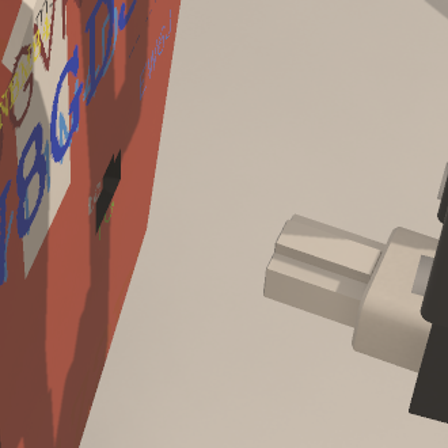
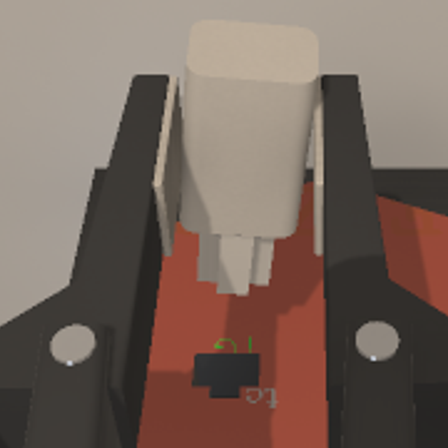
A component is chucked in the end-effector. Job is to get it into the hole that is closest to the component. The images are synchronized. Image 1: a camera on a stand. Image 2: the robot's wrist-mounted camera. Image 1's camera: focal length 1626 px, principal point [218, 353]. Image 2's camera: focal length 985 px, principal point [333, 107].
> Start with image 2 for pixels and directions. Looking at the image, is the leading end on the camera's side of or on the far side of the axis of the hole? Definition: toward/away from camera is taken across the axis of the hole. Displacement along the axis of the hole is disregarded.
Far side

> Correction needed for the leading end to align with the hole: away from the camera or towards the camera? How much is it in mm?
Towards, 1.3 mm

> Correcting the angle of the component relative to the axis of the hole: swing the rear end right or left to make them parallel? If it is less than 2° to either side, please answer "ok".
Left

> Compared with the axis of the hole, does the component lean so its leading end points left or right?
Left

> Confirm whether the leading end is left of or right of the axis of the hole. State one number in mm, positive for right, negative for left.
2.8

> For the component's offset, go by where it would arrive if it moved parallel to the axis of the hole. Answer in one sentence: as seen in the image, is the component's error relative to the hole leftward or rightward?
Its error is rightward.

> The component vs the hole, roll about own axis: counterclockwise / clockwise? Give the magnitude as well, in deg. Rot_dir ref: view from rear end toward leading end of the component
Counterclockwise, 1°

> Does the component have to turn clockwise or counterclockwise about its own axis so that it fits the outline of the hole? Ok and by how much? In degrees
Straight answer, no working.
Clockwise, 1°
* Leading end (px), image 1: [277, 254]
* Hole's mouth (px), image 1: [108, 191]
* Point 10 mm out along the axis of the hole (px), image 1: [171, 207]
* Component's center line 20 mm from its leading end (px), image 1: [404, 297]
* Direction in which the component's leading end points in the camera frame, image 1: [-0.93, -0.33, 0.18]
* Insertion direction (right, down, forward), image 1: [-0.96, -0.25, 0.12]
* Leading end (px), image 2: [233, 268]
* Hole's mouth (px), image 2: [226, 369]
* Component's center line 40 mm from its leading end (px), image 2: [250, 86]
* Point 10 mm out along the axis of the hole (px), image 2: [223, 337]
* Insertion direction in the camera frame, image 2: [-0.02, 0.74, 0.67]
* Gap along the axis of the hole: 27.4 mm
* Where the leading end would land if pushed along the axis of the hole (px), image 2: [241, 362]
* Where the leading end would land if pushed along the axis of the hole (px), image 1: [103, 210]
